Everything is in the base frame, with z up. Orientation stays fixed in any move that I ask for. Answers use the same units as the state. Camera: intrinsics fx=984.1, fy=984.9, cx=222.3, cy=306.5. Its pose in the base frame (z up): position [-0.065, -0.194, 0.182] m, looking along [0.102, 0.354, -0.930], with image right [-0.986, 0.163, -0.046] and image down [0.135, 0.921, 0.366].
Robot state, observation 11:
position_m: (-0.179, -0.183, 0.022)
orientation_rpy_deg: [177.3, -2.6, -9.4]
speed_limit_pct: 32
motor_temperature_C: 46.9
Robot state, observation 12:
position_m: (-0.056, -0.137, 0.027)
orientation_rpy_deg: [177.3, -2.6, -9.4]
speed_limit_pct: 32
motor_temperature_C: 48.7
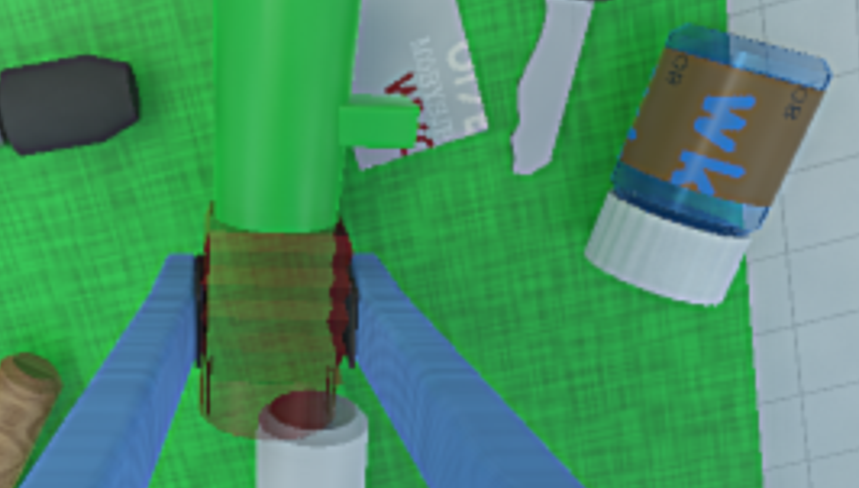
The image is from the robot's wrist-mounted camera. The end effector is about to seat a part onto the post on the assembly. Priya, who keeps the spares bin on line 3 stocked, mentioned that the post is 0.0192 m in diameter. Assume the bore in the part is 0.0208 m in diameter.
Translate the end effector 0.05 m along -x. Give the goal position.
(-0.106, -0.137, 0.027)
